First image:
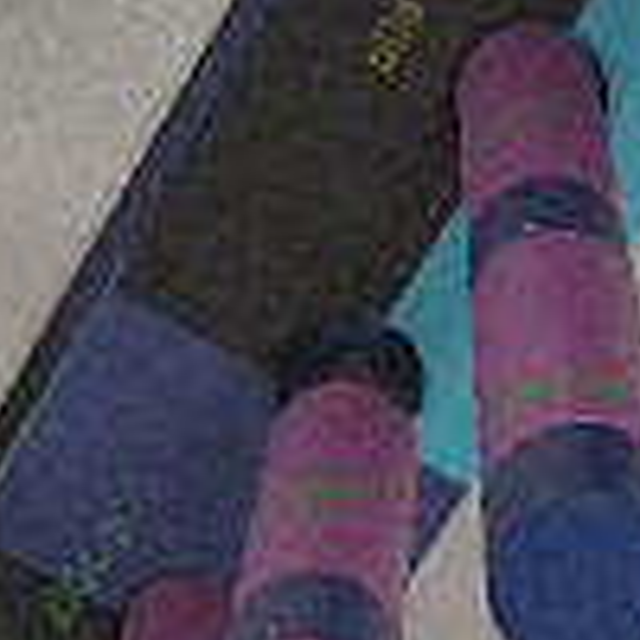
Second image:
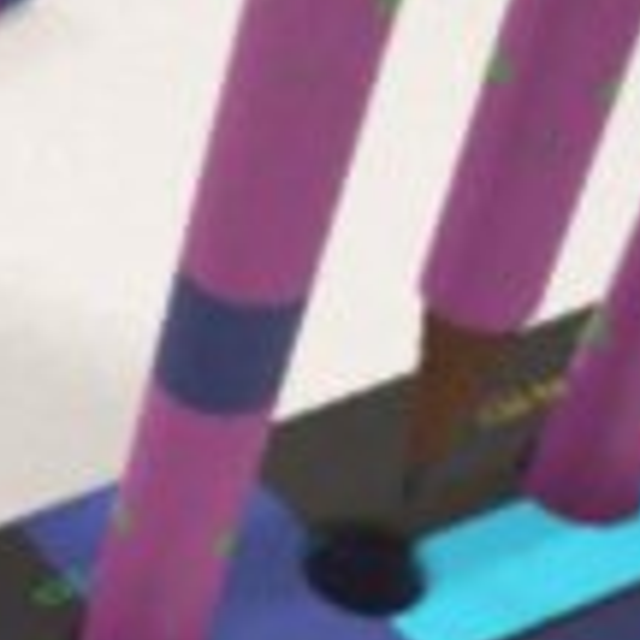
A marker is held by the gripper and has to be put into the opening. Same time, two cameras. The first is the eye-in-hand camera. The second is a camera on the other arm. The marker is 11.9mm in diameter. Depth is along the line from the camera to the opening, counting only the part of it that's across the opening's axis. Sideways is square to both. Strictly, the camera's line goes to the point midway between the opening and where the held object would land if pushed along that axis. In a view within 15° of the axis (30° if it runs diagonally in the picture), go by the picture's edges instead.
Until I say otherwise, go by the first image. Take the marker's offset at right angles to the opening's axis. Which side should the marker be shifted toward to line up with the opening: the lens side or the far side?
the far side
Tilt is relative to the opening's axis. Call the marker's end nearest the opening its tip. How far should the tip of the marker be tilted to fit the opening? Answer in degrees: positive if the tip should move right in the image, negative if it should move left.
-2°
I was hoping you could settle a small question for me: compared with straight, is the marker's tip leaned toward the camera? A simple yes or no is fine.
No
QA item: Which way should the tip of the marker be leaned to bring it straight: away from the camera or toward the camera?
The tip should be leaned 4° toward the camera.
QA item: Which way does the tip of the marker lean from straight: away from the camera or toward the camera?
The tip leans 4° away from the camera.
